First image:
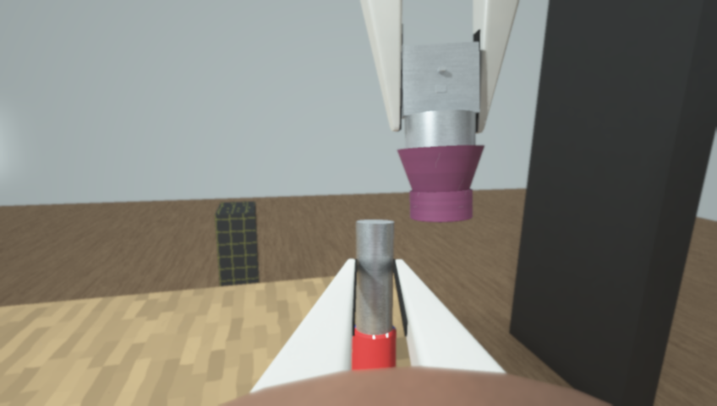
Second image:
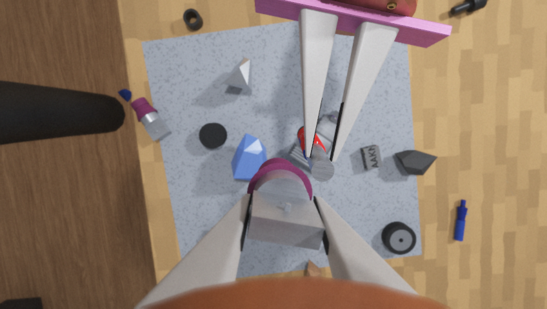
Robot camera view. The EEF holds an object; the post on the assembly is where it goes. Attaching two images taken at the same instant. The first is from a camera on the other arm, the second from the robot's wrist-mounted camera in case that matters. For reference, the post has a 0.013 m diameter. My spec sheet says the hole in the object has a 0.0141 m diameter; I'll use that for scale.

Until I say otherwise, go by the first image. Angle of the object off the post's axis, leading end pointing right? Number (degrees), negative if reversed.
2
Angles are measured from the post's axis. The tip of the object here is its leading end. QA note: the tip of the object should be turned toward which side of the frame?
Left
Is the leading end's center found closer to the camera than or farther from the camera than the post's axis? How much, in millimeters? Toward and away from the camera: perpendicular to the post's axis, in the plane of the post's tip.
11.2 mm farther
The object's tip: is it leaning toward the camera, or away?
away
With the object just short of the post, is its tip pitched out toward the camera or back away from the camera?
Back away from the camera
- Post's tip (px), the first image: (375, 221)
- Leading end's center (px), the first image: (440, 217)
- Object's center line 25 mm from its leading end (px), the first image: (439, 149)
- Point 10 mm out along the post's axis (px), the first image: (375, 193)
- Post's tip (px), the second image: (322, 171)
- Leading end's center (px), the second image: (277, 176)
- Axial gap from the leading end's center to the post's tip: 0.9 mm
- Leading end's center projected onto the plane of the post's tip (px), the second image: (277, 176)
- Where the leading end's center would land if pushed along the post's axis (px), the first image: (440, 219)
